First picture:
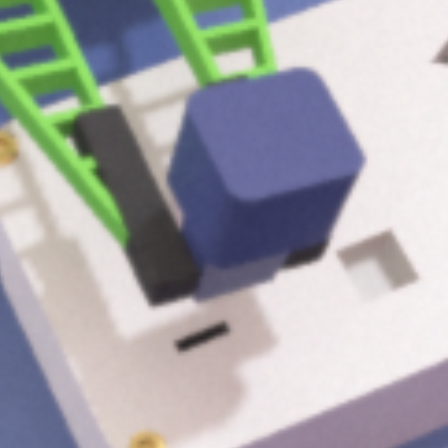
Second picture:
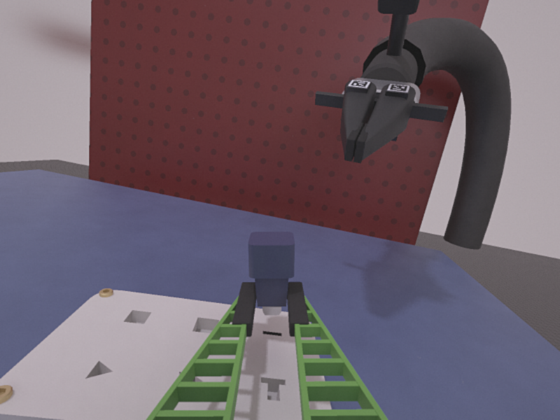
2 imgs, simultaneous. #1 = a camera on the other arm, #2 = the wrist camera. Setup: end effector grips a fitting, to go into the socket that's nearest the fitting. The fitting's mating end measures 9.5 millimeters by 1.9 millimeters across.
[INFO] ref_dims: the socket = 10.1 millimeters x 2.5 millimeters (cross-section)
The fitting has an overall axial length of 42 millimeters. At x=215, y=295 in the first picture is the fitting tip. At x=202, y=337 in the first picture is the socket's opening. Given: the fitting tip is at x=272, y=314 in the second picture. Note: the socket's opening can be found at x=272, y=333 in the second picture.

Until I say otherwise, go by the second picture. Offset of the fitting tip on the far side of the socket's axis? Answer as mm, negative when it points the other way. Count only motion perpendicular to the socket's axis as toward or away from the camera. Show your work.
The second picture: bottom at x=272, y=314, socket at x=272, y=333
The first picture: bottom at x=215, y=295, socket at x=202, y=337
Let g be the gap along the axis, d the offset away from the second picture's camera, and s the offset to the right in the second picture
s ≈ -2.1 mm
In the second picture it looks 8.9 mm out along the axis: 0.8 g + 0.6 d = 8.9
In the first picture it looks 7.0 mm out along the axis: 0.46 g - 0.82 d - 0.34 s = 7.0
Solving: g = 11.9 mm, d = -1.0 mm
So: -1.0
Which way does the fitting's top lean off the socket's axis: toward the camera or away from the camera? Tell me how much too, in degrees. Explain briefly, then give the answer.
If it were straight, the fitting would be seen about 57° from end-on
It's seen about 56° from end-on
Its top leans 57 - 56 = 1° toward the camera, so its bottom points away from the camera
So: toward, 1°
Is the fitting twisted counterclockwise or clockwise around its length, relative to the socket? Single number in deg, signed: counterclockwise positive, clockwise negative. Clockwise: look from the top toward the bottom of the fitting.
-2
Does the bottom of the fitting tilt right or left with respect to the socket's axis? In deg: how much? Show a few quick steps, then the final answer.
Bottom at x=272, y=314
30 mm back along its center line: x=271, y=260
If it were straight, that would be at x=281, y=261
The difference has a component of 10.1 px left
At about 2.02 px/mm, that's 10.1 / 2.02 = 5.0 mm
Its top leans asin(5.0 / 30) = 10° that way, so its bottom points right
So: right, 10°
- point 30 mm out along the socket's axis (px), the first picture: x=210, y=246
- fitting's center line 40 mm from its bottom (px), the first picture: x=273, y=139
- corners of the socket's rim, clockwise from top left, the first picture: x=173, y=341, x=225, y=320, x=231, y=332, x=179, y=353
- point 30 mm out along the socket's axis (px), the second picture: x=282, y=282
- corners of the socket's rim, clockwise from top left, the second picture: x=263, y=330, x=281, y=333, x=281, y=336, x=262, y=333
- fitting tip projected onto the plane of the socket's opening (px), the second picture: x=268, y=333
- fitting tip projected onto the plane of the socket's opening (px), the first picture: x=211, y=329
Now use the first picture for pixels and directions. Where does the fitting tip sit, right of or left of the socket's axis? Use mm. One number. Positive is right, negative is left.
+1.5
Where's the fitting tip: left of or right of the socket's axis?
right
